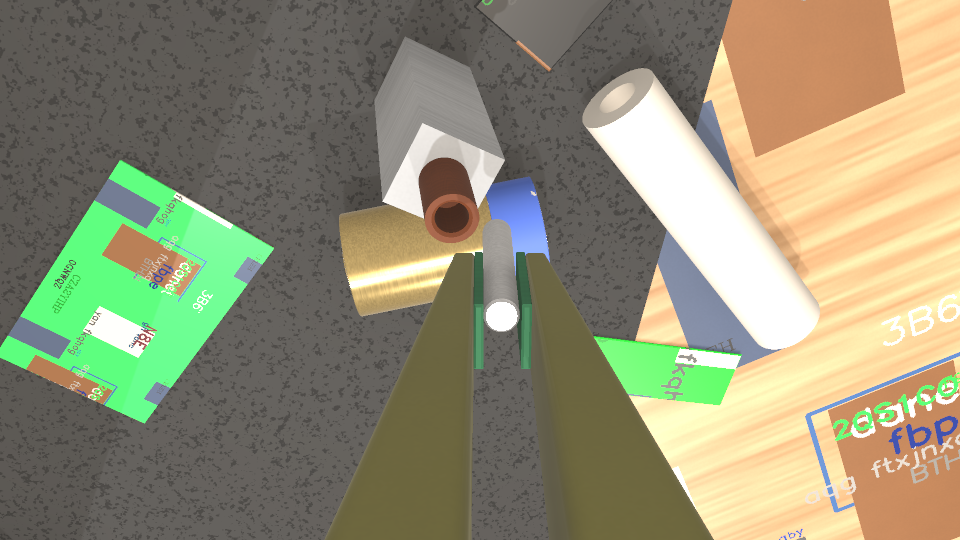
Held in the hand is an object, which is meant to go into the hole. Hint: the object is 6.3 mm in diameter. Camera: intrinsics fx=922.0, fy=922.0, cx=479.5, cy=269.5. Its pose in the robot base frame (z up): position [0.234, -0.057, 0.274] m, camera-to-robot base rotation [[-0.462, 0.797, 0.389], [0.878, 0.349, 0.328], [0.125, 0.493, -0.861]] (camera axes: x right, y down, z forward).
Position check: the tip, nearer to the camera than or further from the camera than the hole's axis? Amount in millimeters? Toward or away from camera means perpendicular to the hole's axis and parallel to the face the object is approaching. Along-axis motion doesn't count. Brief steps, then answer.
Tip at (496, 232), hole at (452, 218)
Gap along the axis ≈ 0.7 mm
Pushed straight in, it lands at (496, 230)
Its miss has a component of 22.7 px further from the camera
Scale that way ≈ 4.02 px/mm
Offset = 22.7 / 4.02 = 5.6 mm
Answer: 5.6 mm further
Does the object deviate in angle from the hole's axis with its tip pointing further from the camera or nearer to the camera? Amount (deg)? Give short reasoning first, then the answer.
If it were straight, the object would be seen about 29° from end-on
It's seen about 18° from end-on
Its back end leans 29 - 18 = 11° nearer to the camera, so its tip points further from the camera
Answer: 11 degrees further
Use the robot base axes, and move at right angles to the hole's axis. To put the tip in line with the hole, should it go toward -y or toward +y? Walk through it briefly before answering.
Move to the right ≈ -8.8 mm, along [-0.65, 0.76, 0.00]
Move further from the camera ≈ -5.7 mm, along [0.76, 0.65, 0.00]
y: -8.8 × 0.76 + -5.7 × 0.65 = -10.4 mm
Answer: -y
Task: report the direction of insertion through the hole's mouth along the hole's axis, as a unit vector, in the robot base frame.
[0.00, 0.00, -1.00]
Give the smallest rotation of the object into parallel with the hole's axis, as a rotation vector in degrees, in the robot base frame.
[-11, 5, 0]
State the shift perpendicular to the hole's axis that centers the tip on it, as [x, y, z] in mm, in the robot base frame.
[1.5, -10.3, 0.0]
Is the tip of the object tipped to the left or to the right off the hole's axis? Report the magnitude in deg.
5 degrees right
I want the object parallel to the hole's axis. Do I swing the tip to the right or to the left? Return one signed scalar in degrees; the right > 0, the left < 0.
-5
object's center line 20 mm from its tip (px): (498, 262)
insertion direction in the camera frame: [-0.13, -0.49, 0.86]
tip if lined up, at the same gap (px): (452, 220)
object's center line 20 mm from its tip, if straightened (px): (510, 277)
